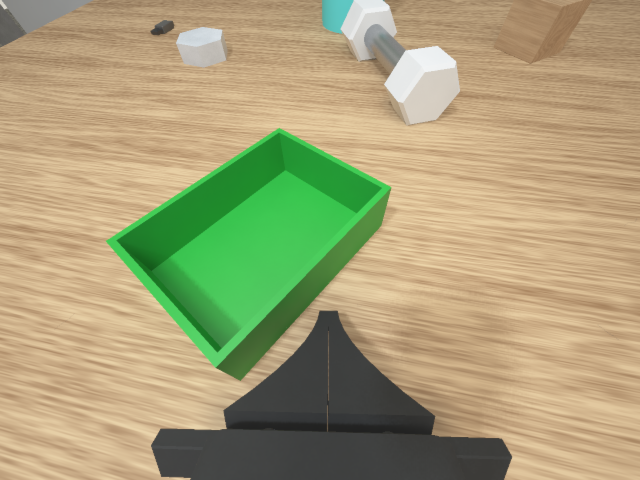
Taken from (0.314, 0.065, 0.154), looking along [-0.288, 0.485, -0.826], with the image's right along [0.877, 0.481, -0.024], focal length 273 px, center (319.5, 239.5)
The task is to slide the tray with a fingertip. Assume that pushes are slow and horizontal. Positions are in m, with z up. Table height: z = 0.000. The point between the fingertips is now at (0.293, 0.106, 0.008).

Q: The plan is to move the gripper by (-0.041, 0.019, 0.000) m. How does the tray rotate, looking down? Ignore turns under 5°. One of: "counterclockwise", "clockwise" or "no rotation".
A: no rotation
